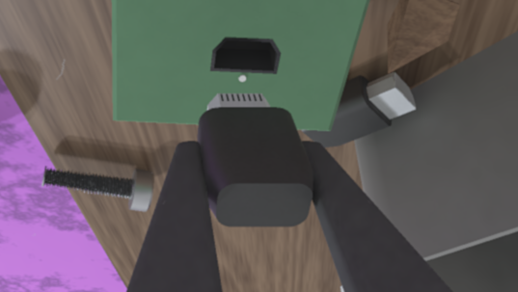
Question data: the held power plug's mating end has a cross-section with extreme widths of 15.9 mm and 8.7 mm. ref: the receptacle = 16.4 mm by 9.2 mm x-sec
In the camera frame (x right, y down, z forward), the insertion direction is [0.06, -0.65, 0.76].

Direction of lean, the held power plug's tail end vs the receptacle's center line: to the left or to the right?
right
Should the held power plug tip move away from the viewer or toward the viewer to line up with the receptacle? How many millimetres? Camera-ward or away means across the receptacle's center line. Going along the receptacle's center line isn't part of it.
toward, 4.9 mm
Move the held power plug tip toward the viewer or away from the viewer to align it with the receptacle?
toward
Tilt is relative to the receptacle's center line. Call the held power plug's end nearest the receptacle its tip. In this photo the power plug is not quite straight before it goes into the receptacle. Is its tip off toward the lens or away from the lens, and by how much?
Away from the lens, 5°
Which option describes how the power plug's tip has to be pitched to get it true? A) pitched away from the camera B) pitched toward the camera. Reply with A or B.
B
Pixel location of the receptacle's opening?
[246, 55]
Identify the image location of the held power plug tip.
[238, 107]
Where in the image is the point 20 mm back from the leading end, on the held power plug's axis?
[250, 154]
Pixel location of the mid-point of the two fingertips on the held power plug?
[247, 148]
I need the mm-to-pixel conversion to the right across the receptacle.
3.8
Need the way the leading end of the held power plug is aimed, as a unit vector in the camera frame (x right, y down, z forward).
[0.00, -0.58, 0.82]
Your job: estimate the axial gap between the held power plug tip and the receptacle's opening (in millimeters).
15.5 mm
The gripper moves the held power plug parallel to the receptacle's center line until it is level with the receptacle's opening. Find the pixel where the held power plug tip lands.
[234, 72]
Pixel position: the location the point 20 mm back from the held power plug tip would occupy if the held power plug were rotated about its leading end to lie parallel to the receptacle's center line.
[244, 161]
